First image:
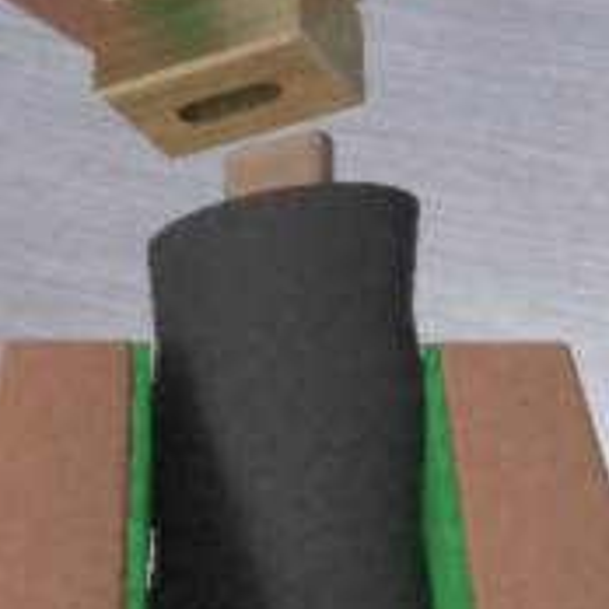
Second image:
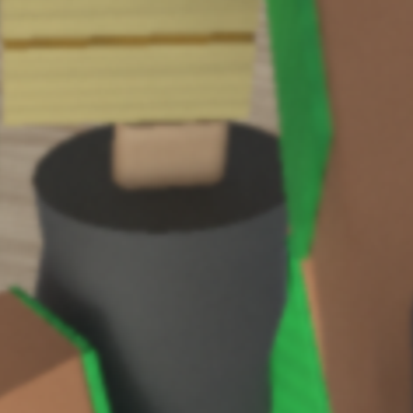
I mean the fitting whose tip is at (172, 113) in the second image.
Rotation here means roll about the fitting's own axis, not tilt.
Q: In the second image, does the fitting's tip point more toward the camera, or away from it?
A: toward
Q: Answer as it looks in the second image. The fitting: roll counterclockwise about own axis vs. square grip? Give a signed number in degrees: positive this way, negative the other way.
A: -27
